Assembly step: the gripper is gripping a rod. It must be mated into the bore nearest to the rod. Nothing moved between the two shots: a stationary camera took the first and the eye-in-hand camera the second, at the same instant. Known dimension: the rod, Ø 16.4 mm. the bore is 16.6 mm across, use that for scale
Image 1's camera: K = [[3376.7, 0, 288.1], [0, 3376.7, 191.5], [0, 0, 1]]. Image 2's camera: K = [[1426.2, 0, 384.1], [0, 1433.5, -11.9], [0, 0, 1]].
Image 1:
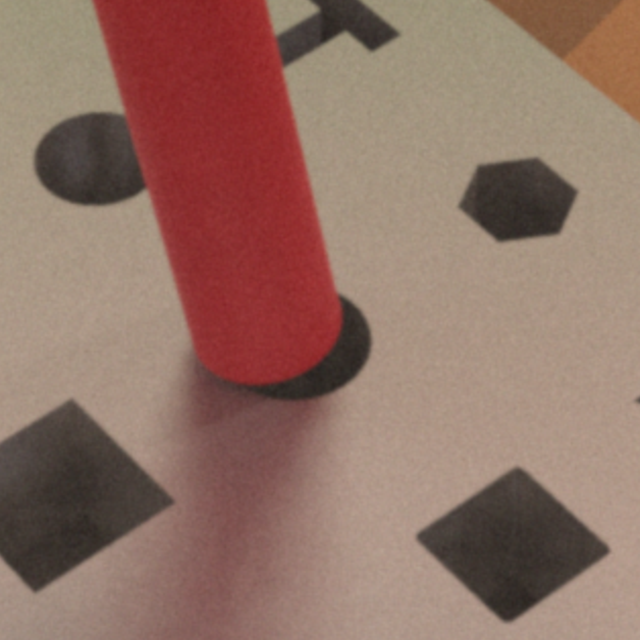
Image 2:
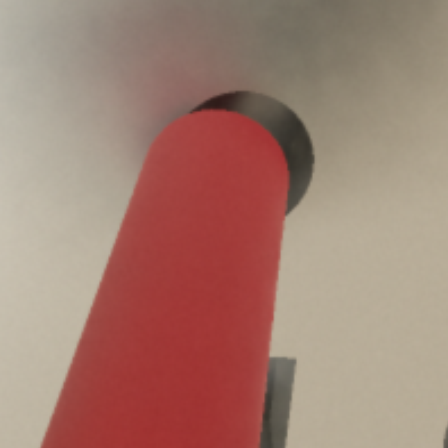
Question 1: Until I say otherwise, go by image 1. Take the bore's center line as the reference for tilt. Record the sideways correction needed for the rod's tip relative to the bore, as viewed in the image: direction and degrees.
Left, 9°
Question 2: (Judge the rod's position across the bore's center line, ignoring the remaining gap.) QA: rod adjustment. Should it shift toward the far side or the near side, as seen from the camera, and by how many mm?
Near side, 1 mm
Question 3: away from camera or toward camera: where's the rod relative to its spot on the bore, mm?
away from camera, 1 mm
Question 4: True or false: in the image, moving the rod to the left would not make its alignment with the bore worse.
False
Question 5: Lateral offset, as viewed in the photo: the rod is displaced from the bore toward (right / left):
Left
